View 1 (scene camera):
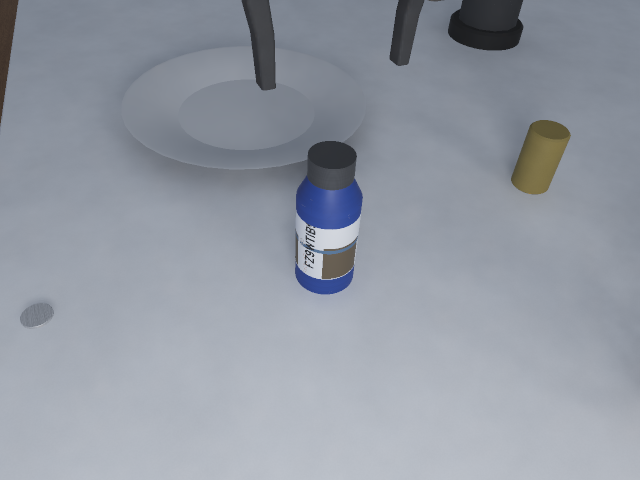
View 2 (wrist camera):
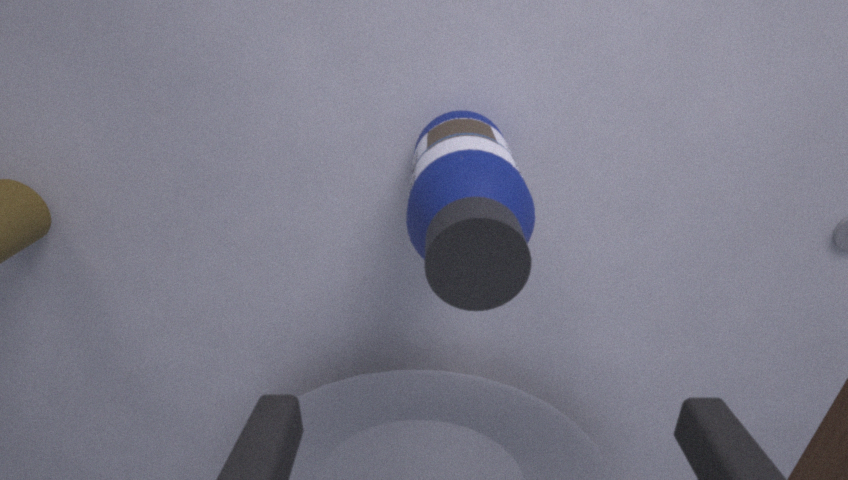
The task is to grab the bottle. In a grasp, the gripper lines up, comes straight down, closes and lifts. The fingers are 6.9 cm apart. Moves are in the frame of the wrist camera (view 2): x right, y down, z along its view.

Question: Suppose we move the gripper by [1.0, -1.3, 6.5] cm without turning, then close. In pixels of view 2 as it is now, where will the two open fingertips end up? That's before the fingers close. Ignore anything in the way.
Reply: [382, 302] and [604, 303]

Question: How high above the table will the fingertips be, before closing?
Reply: 8.2 cm

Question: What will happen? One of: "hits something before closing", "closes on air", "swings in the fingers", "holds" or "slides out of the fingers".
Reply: closes on air

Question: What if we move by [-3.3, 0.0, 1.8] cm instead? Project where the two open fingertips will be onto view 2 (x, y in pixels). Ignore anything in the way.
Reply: [170, 387] and [482, 389]
